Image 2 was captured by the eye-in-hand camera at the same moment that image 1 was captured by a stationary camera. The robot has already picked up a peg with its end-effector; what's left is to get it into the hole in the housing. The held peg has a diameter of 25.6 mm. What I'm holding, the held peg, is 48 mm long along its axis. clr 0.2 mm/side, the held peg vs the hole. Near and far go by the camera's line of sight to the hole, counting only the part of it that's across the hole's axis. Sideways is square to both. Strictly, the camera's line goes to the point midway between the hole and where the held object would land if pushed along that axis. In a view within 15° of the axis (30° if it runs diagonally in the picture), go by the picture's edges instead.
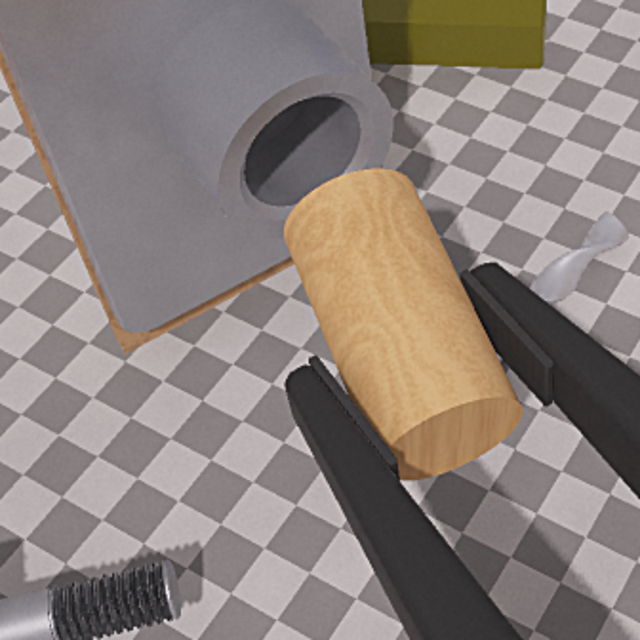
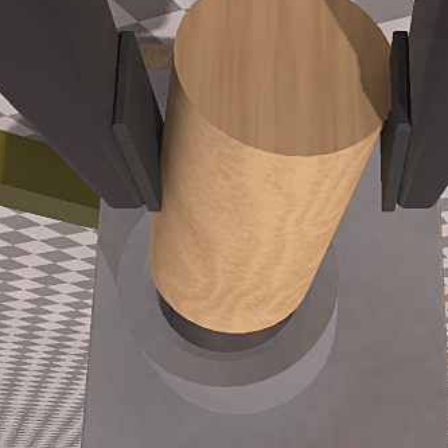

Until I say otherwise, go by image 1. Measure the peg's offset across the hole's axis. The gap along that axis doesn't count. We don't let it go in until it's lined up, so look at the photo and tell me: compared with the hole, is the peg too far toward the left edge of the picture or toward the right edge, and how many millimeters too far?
Toward the left edge, 1.2 mm
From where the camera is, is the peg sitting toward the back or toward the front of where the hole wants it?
front
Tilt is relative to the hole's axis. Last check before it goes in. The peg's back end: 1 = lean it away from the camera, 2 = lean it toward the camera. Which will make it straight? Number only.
2
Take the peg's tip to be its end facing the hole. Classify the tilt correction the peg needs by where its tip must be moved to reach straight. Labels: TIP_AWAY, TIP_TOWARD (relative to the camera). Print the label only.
TIP_AWAY
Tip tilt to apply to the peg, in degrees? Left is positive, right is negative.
+14°
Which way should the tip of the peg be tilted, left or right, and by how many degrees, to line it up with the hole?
Left, 14 degrees
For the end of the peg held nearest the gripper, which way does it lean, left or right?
left
